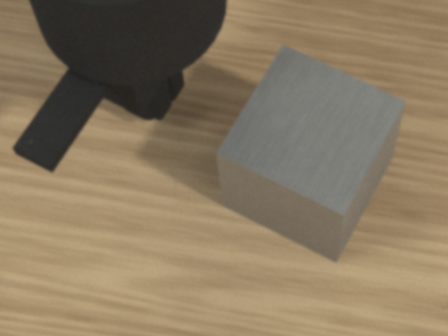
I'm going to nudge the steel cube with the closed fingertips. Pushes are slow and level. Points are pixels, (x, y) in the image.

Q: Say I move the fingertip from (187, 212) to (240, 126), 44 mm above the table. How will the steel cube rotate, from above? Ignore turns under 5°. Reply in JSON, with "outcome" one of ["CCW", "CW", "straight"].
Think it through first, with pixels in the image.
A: In the image, it goes mostly up.
The center of mass is at (310, 155). Projected to the push's height, it's at (311, 132).
The push's line passes left of the center of mass.
Pushing up, left of the center of mass, turns it clockwise.
Answer: {"outcome": "CW"}
